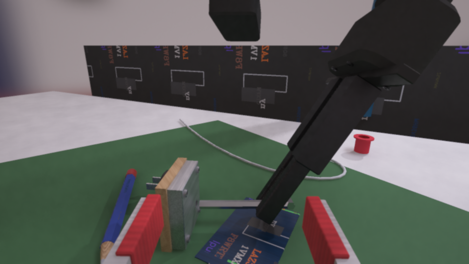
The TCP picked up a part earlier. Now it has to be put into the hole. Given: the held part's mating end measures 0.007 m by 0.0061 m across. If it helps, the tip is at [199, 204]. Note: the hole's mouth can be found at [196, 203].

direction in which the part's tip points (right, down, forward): [-1.00, 0.00, -0.01]
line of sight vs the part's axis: 83°
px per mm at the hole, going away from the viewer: 0.3

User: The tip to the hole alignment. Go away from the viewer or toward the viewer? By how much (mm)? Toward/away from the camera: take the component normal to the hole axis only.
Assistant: Hard to tell from this view: somewhere between 5.0 mm toward and 11.0 mm away. I'd look again from closer, or from another side.
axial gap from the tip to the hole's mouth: 3.3 mm
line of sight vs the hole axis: 78°
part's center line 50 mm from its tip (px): [259, 204]

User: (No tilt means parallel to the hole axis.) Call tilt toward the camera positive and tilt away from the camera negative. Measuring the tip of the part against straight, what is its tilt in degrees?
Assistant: +5°

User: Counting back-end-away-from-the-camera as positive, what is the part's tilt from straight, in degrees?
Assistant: 5 degrees

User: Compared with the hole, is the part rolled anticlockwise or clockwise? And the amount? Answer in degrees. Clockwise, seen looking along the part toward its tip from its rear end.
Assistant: Can't tell exactly from this view: probably between 40° clockwise and 13° anticlockwise. I'd look again from closer, or from another side.

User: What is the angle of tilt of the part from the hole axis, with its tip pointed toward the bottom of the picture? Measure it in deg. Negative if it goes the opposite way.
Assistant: 4
